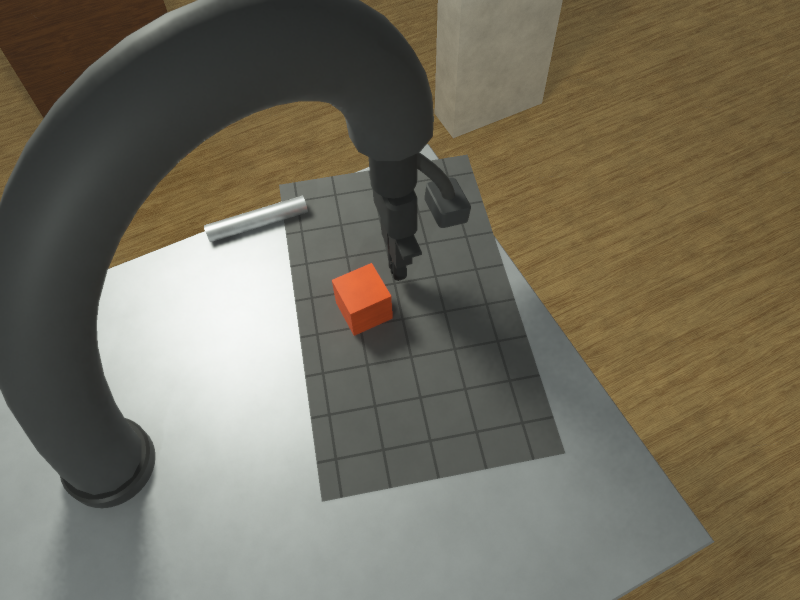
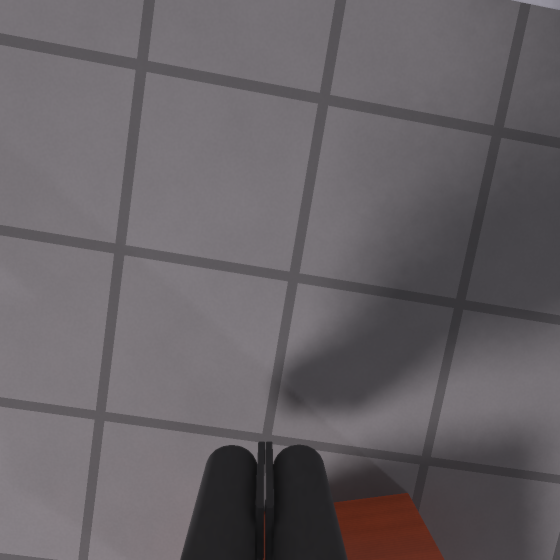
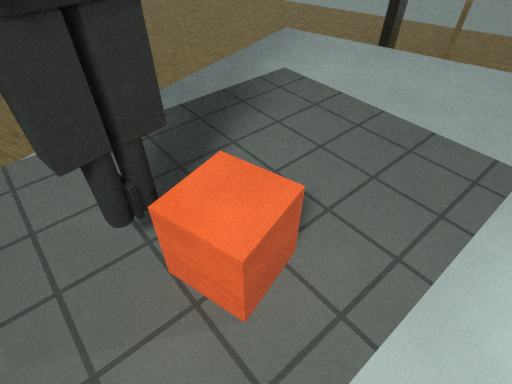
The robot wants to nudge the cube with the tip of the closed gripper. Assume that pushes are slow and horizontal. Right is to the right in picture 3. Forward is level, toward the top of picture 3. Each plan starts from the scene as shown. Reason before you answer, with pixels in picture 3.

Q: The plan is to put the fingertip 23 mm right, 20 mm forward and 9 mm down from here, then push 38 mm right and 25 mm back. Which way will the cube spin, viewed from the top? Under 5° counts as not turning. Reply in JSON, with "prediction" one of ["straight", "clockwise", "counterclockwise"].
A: Center of mass: (231, 232)
Path: (186, 197) to (250, 230)
Looking along the push, its line passes 13 mm left of the center of mass.
Pushing on the left turns it clockwise.
Answer: {"prediction": "clockwise"}

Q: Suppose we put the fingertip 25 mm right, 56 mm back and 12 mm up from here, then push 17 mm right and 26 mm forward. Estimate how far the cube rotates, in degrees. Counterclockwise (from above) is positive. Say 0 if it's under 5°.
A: Center of mass: (231, 232)
Path: (151, 300) to (205, 244)
The line of the push goes through the center of mass.
That leaves almost no lever to turn it.
Answer: 0

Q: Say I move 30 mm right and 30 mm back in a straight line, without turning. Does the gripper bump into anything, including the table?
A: Path of the gripper's tip: (133, 210) to (181, 258)
Height above the table: 23 mm to 23 mm
After 19 mm, a finger hits the cube at (172, 188).
Answer: Yes
